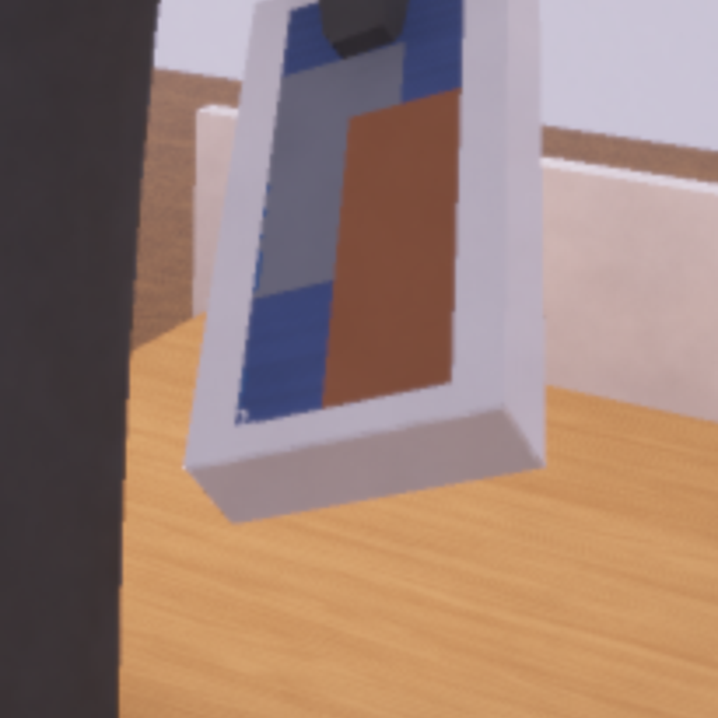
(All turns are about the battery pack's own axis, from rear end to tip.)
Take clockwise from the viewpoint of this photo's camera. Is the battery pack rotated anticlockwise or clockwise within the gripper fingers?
Clockwise

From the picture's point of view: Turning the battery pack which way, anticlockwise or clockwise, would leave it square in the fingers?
Anticlockwise

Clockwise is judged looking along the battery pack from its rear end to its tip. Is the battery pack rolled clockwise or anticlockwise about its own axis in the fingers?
Anticlockwise

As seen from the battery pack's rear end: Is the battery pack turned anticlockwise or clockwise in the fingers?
Anticlockwise
